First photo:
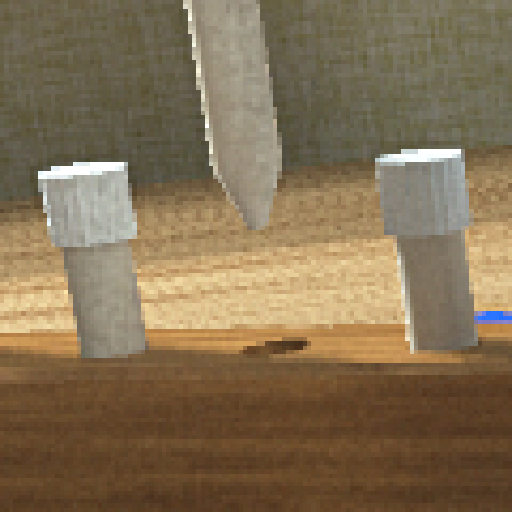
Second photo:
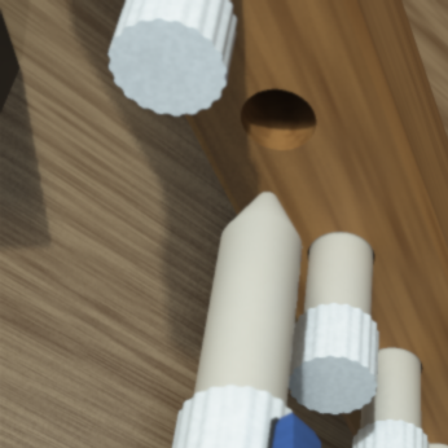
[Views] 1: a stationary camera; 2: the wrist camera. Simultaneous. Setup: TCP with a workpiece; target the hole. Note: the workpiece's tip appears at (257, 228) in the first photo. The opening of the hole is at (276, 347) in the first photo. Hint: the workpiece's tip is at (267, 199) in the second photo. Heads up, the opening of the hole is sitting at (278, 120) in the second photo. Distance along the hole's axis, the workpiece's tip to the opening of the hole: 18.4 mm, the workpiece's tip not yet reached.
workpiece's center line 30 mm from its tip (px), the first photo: (226, 26)
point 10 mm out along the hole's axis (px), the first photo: (266, 283)
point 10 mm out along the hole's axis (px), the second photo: (273, 161)
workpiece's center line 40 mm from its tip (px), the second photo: (237, 425)
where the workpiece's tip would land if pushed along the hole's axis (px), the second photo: (278, 120)
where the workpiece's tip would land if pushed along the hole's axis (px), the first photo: (276, 347)
